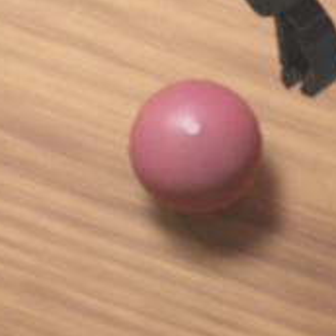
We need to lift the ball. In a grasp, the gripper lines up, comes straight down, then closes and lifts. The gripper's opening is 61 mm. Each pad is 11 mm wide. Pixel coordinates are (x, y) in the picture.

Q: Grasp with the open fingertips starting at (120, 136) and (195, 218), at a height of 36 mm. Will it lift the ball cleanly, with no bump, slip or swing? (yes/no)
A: no
